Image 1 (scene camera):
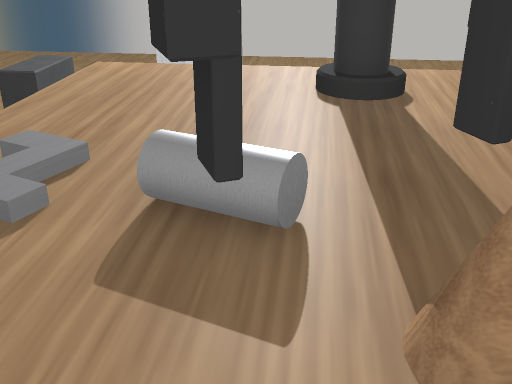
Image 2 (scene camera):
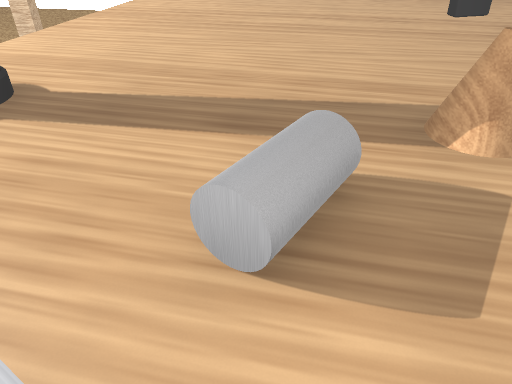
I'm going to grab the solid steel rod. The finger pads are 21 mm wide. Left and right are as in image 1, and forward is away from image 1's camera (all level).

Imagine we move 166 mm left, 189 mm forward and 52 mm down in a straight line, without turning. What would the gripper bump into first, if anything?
Nothing
